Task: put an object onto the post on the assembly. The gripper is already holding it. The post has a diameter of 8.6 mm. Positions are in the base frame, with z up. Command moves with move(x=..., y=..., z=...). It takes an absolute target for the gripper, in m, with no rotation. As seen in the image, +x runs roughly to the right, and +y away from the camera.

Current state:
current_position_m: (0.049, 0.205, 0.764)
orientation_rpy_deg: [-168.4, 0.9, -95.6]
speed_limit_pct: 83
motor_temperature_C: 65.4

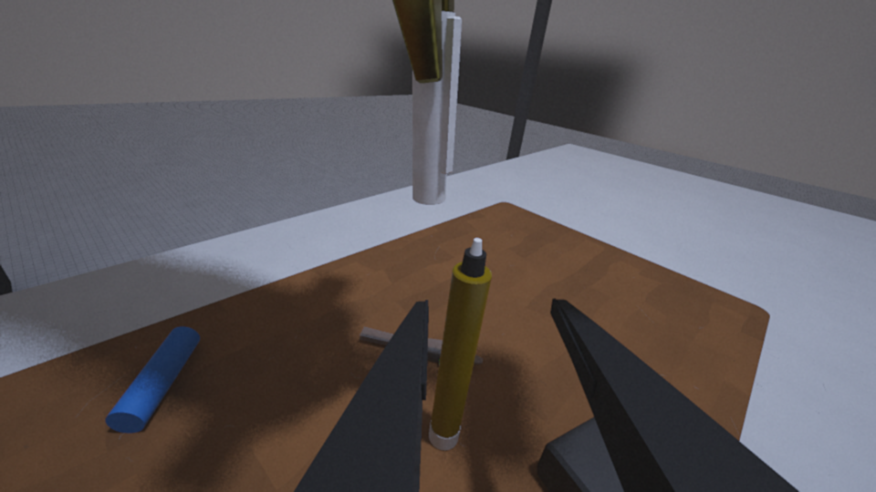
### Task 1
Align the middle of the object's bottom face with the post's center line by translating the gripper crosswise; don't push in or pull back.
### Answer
move(x=0.068, y=0.192, z=0.764)
